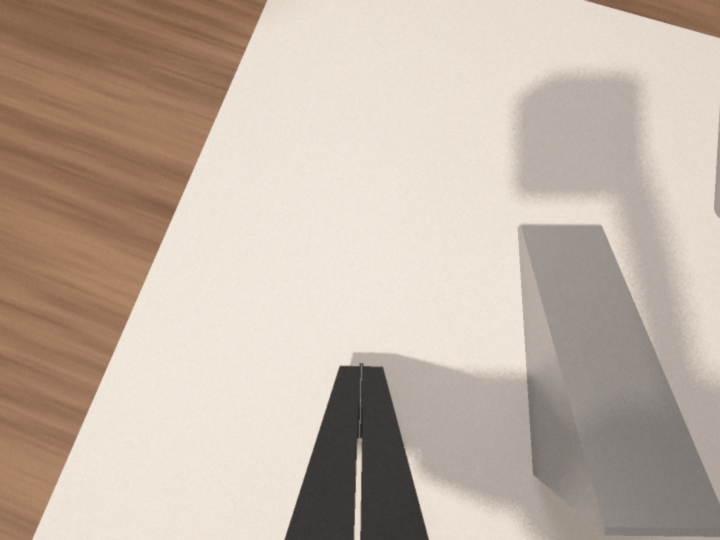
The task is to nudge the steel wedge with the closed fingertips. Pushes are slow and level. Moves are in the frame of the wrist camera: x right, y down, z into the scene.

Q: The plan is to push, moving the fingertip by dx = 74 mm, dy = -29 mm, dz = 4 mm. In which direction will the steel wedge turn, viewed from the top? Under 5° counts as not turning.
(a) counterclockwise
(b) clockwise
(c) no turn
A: b

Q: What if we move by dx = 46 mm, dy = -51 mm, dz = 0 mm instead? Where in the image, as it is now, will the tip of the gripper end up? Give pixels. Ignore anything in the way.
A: (485, 239)

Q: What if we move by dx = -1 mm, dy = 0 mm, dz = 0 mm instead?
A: (358, 377)

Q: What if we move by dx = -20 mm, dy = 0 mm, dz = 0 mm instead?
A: (306, 377)
